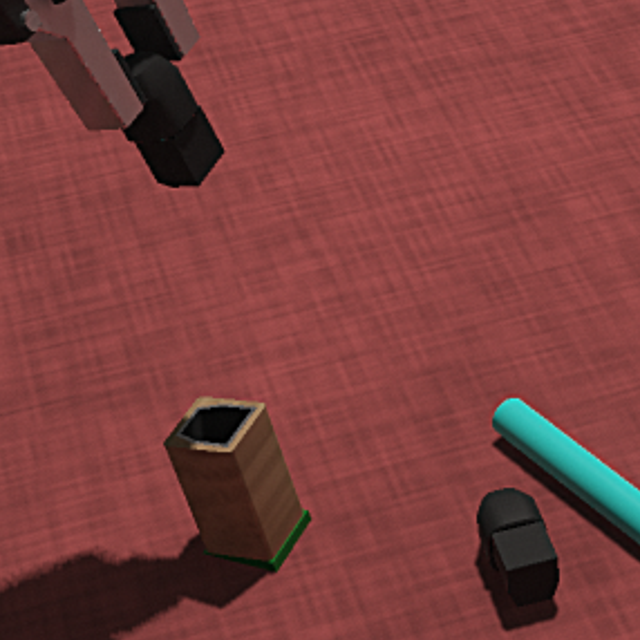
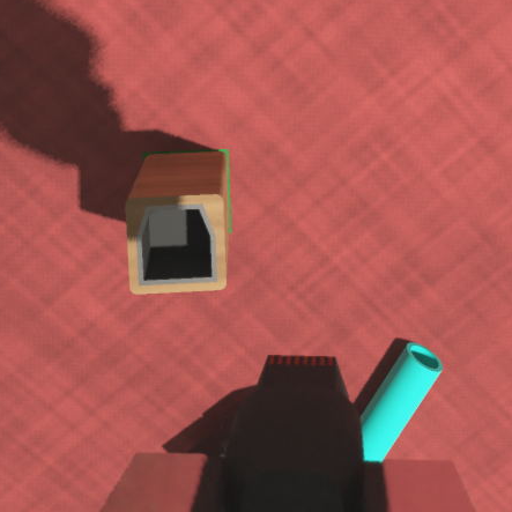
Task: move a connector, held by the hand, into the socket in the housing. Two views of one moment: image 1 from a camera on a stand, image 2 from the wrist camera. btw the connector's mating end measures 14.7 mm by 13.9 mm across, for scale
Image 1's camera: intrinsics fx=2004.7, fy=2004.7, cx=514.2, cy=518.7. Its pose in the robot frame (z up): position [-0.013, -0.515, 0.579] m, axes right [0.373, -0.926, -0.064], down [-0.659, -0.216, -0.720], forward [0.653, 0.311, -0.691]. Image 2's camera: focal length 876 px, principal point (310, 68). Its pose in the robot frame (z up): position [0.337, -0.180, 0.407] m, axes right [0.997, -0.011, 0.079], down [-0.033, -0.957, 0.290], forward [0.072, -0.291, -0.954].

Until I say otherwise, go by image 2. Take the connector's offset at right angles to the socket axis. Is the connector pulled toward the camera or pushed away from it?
pushed
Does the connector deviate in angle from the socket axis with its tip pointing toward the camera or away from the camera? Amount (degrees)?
6.6° away
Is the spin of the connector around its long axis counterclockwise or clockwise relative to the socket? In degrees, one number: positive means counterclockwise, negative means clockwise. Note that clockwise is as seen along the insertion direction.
-2.5
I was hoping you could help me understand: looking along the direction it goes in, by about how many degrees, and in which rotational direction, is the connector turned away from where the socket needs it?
2.5° clockwise
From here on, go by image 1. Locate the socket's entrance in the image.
(214, 424)
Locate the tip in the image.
(189, 170)
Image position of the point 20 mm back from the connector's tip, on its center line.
(153, 105)
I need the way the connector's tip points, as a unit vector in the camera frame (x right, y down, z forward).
[0.34, 0.69, 0.64]
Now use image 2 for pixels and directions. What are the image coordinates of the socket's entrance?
(176, 244)
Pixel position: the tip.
(300, 405)
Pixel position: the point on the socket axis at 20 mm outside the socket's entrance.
(168, 280)
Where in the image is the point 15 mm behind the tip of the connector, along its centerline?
(297, 453)
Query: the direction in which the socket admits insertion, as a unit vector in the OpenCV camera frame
[-0.08, -0.15, 0.99]
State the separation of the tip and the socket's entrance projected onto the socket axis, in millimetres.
64.1
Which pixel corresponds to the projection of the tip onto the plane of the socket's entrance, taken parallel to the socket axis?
(281, 250)
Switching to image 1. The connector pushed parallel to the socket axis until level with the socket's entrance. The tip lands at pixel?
(261, 372)
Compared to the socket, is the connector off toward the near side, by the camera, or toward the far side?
Toward the far side, 15.7 mm.
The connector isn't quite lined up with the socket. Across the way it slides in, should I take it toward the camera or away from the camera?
toward
